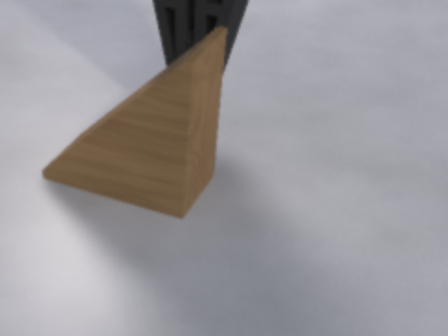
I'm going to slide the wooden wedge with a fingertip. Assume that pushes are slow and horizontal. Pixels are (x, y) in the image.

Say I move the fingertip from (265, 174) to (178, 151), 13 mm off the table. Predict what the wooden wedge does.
It slides along with almost no turn.
